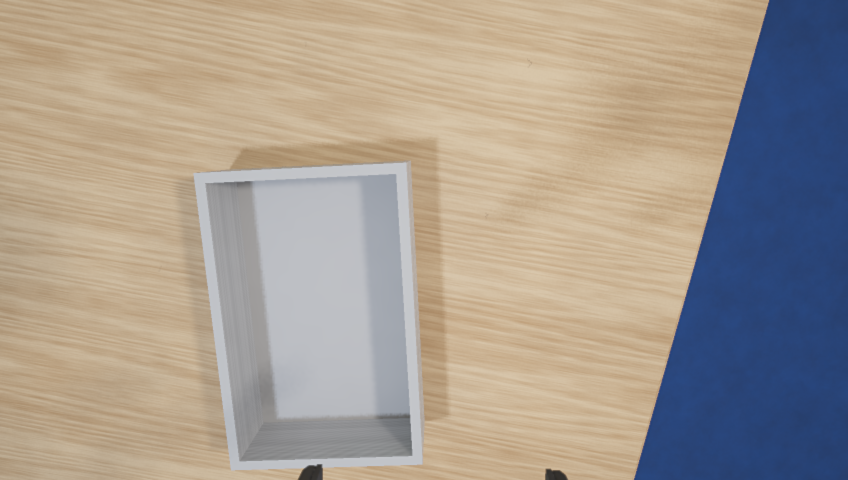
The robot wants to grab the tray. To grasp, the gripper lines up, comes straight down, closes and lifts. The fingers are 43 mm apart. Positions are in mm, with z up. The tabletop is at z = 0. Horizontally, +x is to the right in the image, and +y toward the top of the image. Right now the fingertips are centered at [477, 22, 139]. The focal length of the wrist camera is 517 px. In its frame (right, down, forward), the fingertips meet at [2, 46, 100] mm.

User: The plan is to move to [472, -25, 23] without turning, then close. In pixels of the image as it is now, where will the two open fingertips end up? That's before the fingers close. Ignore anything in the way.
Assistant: [372, 406] and [472, 408]

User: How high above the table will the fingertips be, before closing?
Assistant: 23 mm

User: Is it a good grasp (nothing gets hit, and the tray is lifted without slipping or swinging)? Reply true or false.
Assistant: true

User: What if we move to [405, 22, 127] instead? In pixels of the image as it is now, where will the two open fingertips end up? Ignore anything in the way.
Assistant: [9, 435] and [201, 439]

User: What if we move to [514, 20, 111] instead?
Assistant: [499, 414] and [675, 417]
